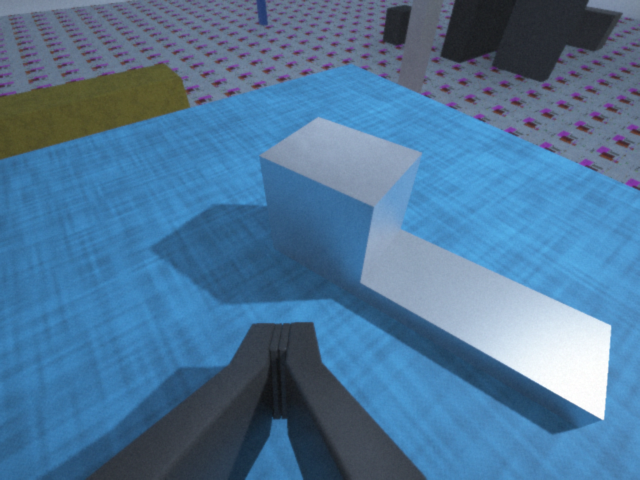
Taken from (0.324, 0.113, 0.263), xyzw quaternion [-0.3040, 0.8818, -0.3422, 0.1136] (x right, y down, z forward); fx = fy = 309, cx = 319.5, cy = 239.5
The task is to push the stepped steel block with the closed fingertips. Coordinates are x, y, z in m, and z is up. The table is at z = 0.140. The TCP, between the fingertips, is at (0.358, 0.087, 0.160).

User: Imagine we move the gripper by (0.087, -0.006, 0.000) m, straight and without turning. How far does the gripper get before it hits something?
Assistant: All the way
